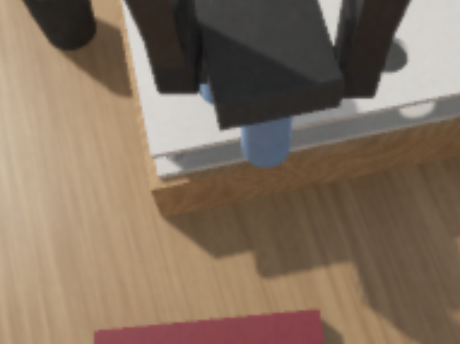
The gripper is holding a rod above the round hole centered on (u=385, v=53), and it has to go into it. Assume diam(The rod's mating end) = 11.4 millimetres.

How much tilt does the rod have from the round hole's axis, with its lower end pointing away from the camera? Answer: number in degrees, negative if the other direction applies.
0

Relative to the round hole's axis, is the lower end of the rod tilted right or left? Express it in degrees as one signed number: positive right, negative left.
0

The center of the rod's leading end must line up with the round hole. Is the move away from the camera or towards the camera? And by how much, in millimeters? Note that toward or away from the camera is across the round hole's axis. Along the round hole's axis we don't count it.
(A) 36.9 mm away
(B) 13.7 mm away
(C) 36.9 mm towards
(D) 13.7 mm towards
A

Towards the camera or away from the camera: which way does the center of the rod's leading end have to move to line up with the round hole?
away

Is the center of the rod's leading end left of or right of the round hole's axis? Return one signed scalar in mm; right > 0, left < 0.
-25.3

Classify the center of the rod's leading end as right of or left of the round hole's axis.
left

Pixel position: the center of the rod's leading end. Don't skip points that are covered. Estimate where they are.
(265, 146)

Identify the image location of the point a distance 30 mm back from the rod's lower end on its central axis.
(266, 60)

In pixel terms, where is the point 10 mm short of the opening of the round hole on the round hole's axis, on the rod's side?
(393, 26)

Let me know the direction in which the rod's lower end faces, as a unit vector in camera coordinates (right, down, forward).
[0.03, 0.32, 0.95]

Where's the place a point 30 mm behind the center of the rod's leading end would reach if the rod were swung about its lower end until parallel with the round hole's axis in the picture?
(266, 60)
